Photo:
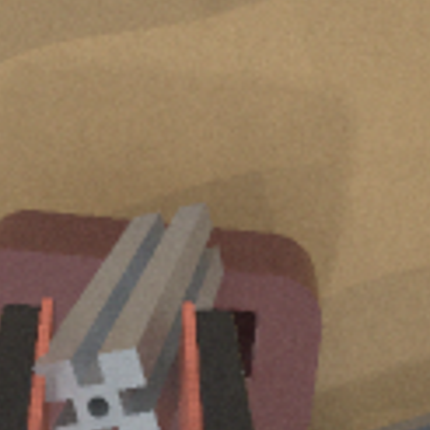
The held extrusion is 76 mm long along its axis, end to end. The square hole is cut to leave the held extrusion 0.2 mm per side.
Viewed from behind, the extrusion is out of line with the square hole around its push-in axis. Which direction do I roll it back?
Clockwise

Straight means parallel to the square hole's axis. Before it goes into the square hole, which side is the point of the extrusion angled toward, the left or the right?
It's angled toward the right.

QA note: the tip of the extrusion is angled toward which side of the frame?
Right

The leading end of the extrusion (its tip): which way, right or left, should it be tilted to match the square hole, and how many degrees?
Left, 5°

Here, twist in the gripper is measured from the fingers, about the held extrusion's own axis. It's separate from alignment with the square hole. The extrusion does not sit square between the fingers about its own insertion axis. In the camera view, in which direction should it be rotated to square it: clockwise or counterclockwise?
Clockwise

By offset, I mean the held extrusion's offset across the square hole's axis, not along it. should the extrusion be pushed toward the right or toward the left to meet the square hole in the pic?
toward the right

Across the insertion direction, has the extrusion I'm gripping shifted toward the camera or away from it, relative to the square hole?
It has shifted toward the camera.

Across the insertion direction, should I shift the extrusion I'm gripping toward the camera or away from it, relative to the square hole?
I should shift it away from the camera.
